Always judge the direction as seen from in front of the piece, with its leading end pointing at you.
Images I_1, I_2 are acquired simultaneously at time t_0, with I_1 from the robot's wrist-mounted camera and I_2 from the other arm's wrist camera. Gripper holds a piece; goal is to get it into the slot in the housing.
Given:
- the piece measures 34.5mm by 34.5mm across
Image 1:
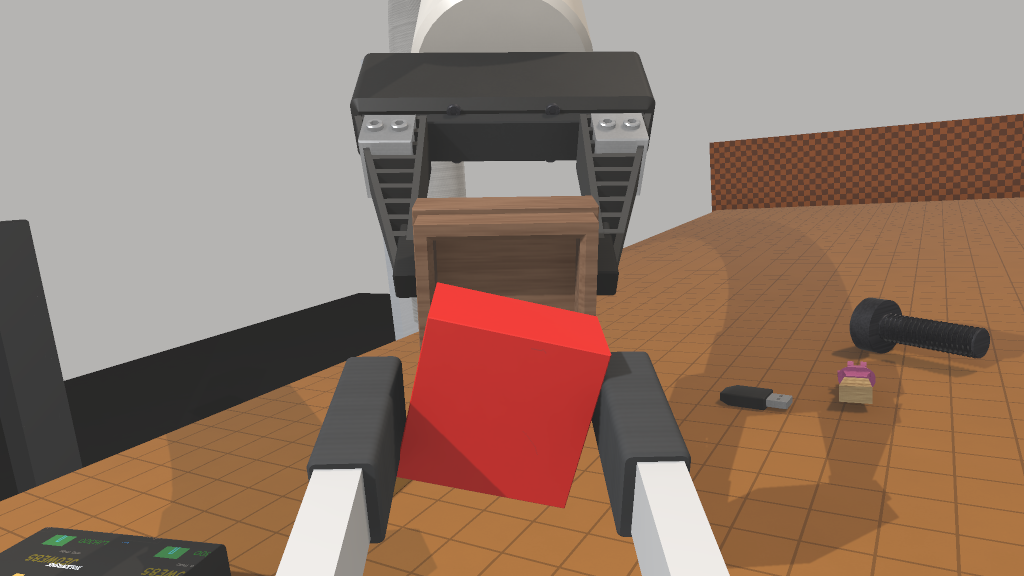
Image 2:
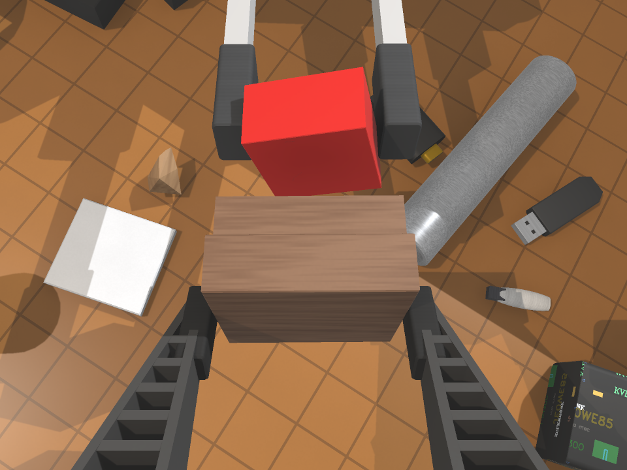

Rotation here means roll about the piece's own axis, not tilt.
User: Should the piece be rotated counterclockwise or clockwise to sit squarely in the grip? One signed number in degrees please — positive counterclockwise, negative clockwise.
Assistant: -14
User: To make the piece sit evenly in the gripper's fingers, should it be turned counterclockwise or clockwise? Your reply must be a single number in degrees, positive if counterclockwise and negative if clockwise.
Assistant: -14
